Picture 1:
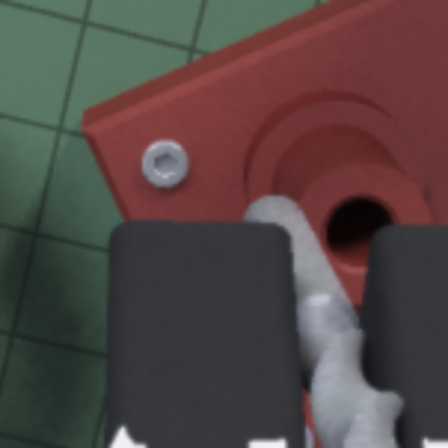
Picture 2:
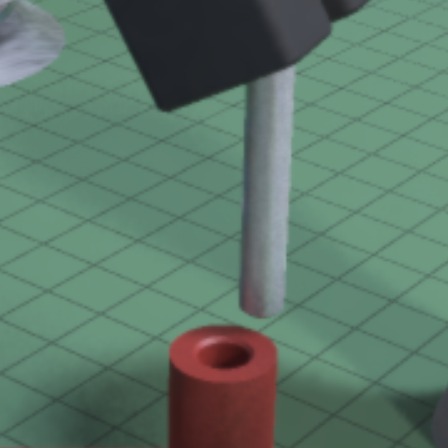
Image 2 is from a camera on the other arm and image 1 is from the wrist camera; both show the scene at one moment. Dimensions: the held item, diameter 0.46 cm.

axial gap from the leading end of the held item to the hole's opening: 2 mm

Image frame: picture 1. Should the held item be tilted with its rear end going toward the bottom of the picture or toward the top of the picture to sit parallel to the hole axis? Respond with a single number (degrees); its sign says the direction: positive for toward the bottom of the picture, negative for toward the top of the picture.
0.0
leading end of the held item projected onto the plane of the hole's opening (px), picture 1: (271, 219)
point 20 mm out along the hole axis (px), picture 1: (399, 301)
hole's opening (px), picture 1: (361, 234)
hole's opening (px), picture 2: (223, 352)
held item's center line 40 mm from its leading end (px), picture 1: (344, 384)

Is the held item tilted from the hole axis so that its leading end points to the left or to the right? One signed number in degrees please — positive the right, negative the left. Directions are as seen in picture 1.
-1.1
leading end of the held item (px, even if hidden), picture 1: (273, 224)
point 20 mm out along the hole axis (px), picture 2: (229, 172)

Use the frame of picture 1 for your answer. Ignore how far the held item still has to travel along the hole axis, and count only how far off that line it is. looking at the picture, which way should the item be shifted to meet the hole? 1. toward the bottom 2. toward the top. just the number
1
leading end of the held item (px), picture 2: (261, 308)
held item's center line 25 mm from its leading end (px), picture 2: (269, 84)
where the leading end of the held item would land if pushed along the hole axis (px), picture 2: (260, 323)

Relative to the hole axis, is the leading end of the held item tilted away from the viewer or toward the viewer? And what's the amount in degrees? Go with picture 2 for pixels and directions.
away, 1.0°
